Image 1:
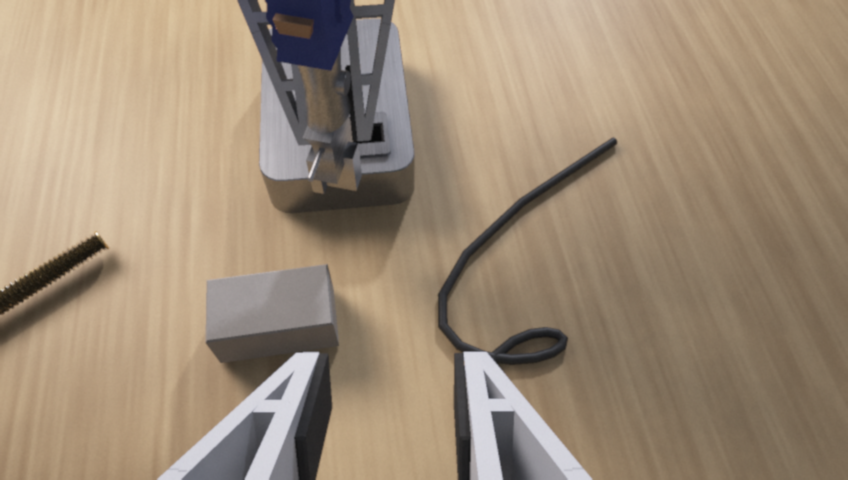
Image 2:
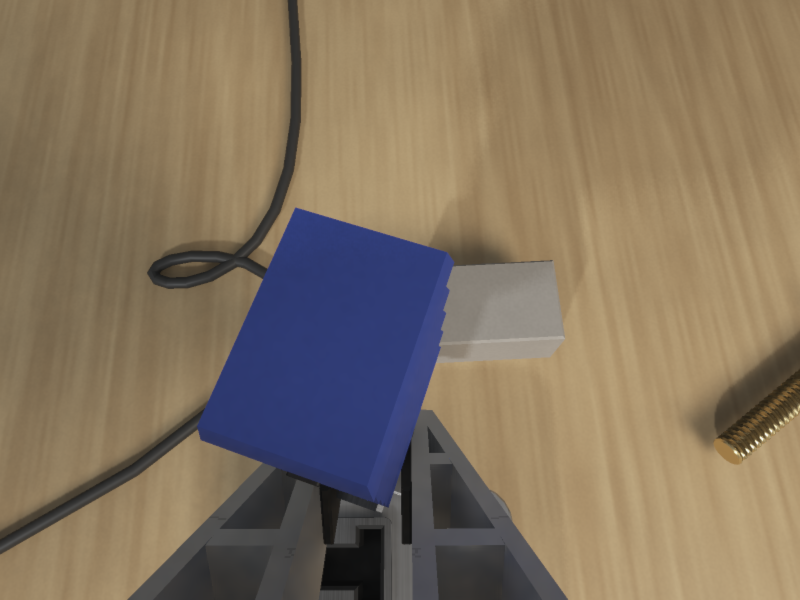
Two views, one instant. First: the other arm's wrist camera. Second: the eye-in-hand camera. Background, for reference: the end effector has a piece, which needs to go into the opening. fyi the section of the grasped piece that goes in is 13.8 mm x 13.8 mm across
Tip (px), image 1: (339, 179)
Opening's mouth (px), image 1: (360, 133)
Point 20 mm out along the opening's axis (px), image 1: (356, 93)
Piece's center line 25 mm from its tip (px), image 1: (331, 129)
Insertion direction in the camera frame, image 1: [-0.01, 0.51, 0.86]
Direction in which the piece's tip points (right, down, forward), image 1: [-0.01, 0.52, 0.85]
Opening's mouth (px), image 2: (345, 566)
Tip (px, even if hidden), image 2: (384, 454)
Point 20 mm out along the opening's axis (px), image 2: (333, 574)
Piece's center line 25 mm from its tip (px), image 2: (377, 440)
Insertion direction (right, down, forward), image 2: [0.01, 0.34, 0.94]
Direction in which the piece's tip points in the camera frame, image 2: [0.02, 0.34, 0.94]
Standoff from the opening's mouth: 4.0 mm
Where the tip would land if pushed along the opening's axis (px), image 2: (385, 456)
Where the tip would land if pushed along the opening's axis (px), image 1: (340, 187)
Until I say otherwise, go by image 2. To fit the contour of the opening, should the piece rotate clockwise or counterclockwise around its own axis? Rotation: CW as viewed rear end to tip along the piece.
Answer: Counterclockwise
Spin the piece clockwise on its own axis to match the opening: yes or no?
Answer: No
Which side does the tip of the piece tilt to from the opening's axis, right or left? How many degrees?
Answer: 0.2° right
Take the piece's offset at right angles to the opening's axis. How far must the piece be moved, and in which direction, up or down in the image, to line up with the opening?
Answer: 22.5 mm down
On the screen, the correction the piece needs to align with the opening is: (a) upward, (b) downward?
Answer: (b) downward
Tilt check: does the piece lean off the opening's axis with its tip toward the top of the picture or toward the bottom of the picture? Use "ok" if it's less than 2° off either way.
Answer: ok
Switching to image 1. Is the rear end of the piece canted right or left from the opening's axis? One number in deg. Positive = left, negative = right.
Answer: -0.2
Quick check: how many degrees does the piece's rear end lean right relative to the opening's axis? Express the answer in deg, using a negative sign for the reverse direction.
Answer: 0.2
